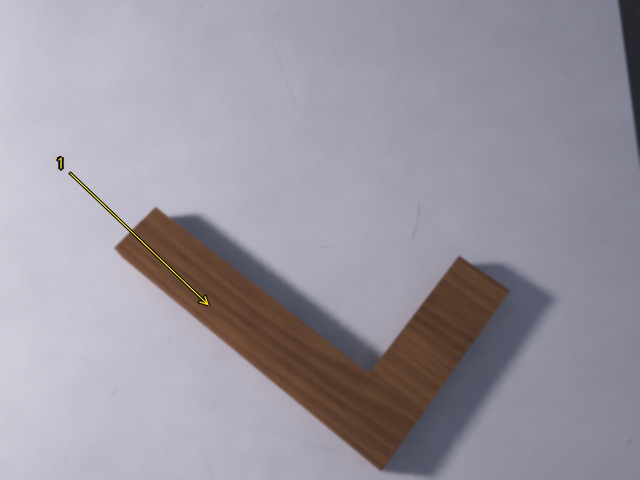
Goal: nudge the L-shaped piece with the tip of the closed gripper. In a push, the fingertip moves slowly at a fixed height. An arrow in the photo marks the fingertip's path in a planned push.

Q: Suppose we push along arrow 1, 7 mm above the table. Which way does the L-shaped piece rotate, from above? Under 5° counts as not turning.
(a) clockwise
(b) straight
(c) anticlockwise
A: c

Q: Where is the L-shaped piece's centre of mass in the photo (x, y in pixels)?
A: [315, 331]
